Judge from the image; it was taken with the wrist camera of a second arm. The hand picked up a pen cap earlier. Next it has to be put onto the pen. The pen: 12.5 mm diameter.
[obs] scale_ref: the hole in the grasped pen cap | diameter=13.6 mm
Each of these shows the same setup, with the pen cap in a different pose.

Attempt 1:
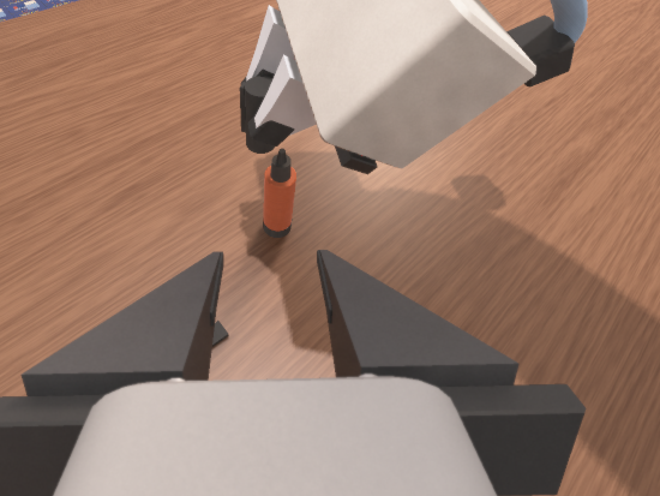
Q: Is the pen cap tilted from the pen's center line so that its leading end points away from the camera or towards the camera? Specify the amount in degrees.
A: 0°
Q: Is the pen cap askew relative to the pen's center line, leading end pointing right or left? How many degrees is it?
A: 0°
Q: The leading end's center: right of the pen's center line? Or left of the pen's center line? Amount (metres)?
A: Left, 0.012 m
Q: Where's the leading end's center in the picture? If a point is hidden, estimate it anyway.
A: (260, 143)
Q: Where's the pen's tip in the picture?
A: (282, 150)

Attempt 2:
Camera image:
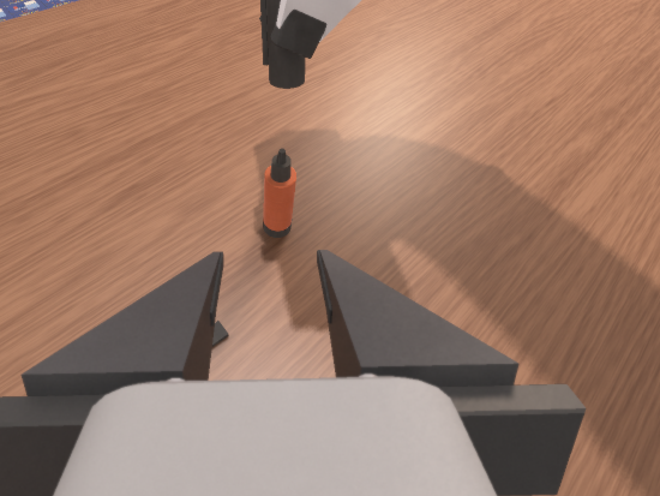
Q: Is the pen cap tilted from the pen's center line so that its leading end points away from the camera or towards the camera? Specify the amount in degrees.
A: Towards, 12°
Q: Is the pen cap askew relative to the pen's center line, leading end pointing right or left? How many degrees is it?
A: Right, 4°
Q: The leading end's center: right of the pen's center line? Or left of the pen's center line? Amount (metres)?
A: 0.000 m
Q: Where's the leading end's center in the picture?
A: (287, 81)
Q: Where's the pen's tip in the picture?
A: (282, 150)

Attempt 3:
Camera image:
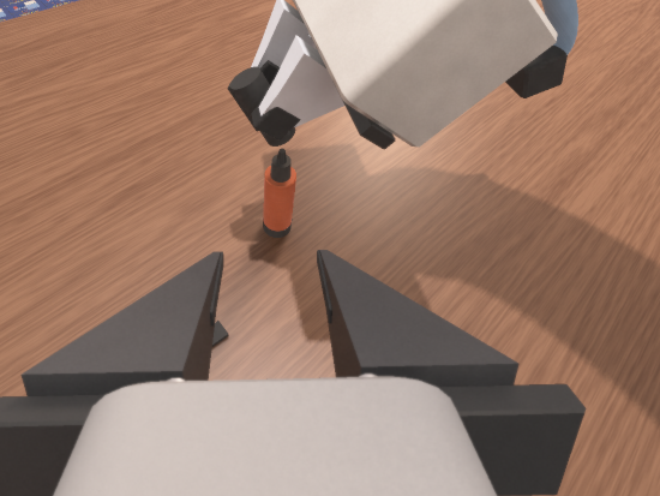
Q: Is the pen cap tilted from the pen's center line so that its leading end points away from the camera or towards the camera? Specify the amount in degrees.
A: Towards, 4°
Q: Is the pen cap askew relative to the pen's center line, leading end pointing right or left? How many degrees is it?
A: Right, 29°
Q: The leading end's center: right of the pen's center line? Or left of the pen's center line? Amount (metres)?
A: Left, 0.001 m
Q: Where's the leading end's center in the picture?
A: (281, 135)
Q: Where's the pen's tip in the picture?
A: (282, 150)

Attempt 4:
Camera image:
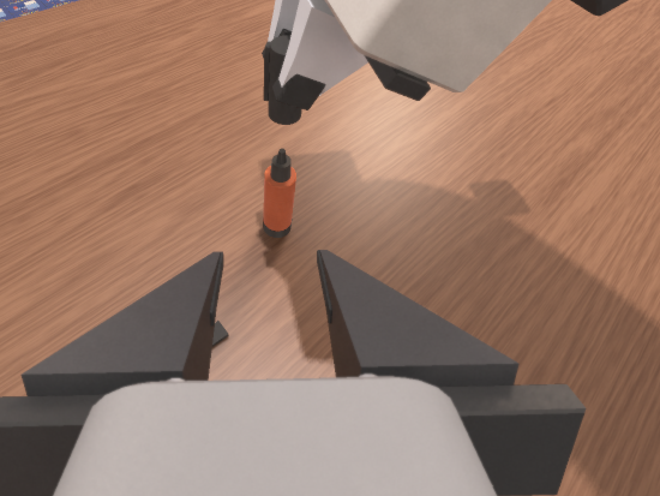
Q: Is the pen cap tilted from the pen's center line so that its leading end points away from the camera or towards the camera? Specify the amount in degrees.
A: 0°
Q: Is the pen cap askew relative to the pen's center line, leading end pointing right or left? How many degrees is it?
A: 0°
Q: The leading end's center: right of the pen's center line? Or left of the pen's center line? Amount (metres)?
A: 0.000 m
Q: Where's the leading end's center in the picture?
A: (284, 114)
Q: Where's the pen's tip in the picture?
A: (282, 150)

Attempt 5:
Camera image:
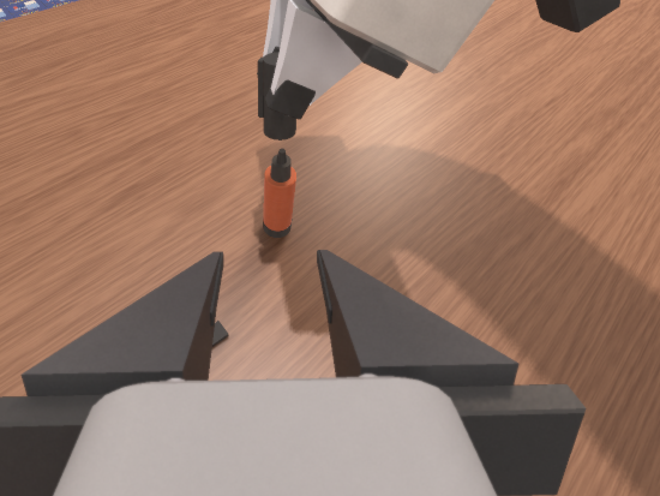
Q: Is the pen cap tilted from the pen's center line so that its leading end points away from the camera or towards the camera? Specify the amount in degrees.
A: Towards, 11°
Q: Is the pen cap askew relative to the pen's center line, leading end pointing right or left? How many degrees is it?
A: Right, 2°
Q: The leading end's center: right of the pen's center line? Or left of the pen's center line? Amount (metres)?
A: Left, 0.002 m
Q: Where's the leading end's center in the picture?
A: (279, 131)
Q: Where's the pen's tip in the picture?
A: (282, 150)

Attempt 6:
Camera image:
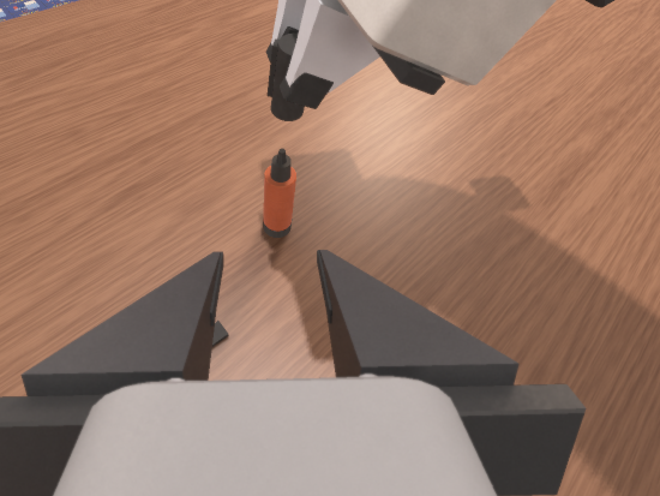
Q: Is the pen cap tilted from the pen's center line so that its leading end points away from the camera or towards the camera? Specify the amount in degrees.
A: Away, 5°
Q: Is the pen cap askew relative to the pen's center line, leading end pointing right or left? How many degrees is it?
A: Left, 4°
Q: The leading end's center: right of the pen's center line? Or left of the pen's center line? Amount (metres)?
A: Right, 0.001 m
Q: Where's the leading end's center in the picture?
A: (287, 109)
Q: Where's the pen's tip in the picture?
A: (282, 150)

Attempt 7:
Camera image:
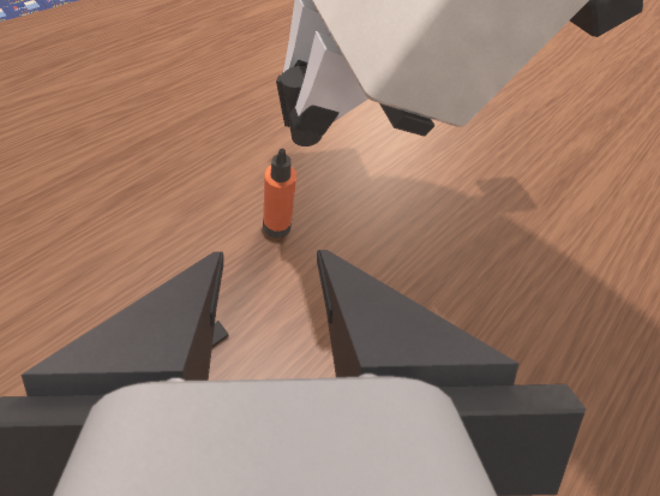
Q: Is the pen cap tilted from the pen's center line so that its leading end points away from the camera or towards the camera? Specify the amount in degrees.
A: Away, 1°
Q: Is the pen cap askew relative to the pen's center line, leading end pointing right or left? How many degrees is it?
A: Right, 11°
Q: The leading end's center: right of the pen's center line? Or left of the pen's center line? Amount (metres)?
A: Right, 0.013 m
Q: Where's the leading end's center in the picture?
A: (307, 135)
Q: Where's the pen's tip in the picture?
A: (282, 150)

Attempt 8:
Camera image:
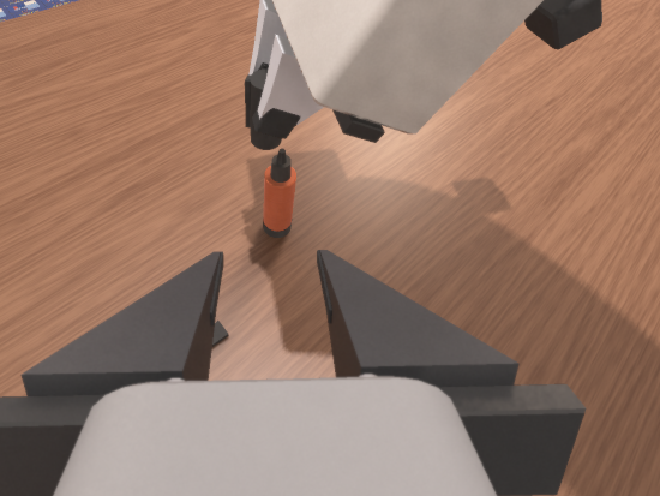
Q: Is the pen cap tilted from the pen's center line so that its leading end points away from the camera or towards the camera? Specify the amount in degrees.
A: 0°
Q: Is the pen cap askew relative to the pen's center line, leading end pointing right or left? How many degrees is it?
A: 0°
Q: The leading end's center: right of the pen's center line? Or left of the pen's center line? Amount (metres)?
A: Left, 0.009 m
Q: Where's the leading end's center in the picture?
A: (266, 139)
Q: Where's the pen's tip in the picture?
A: (282, 150)
